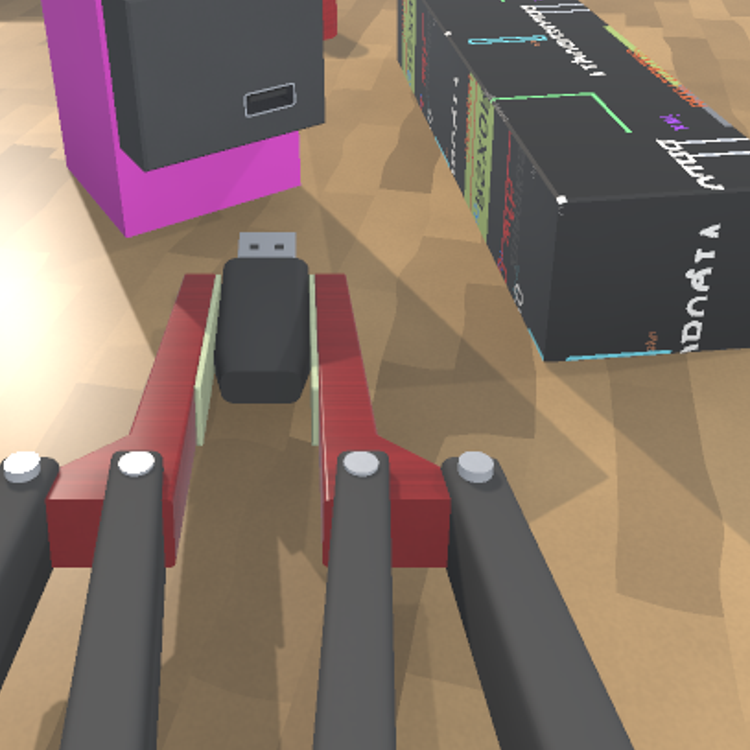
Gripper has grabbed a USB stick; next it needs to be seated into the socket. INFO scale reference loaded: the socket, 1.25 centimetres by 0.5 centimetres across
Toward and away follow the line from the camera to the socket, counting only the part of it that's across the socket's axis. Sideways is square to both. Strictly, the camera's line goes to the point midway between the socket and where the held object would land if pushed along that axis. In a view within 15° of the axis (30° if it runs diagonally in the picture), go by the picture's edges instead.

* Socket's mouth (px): (270, 99)
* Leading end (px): (267, 239)
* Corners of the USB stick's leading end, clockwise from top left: (239, 231), (295, 231), (295, 248), (240, 248)
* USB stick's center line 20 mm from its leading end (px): (265, 300)
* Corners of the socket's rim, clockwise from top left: (245, 95), (293, 83), (294, 103), (246, 116)
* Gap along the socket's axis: 22 mm
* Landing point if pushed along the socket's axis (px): (223, 199)

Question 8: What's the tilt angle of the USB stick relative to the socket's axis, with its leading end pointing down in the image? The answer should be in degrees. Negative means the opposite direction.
-26

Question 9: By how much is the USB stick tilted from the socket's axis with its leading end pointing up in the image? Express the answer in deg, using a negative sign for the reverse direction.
+26

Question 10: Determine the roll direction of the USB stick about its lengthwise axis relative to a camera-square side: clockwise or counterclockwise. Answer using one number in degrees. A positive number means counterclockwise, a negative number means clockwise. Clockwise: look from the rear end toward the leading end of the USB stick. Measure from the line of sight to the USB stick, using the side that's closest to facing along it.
+3

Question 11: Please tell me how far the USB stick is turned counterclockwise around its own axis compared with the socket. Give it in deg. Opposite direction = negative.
-1

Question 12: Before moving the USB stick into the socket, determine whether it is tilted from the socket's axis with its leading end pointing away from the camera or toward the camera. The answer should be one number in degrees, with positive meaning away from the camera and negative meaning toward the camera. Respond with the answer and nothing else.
+18

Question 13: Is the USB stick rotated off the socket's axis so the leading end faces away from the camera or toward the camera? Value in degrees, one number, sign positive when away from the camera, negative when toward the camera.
+18
